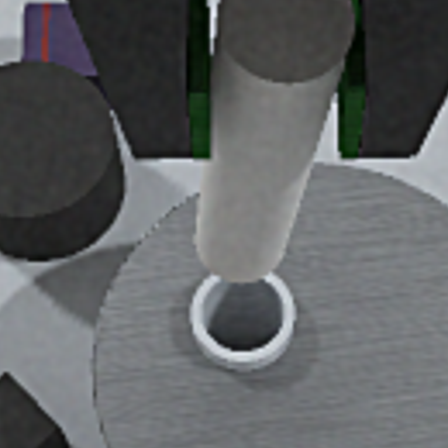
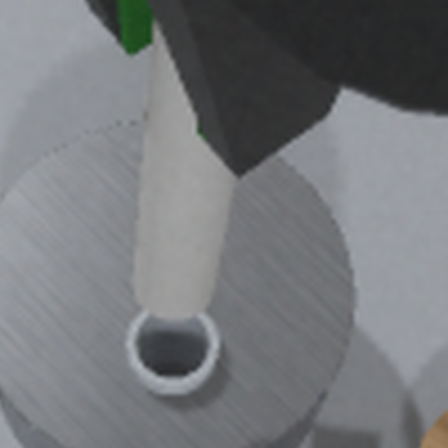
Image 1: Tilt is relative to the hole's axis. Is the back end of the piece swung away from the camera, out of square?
No

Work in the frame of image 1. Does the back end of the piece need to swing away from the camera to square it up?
Yes

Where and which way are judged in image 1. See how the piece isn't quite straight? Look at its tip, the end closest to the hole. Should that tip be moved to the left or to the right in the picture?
Right
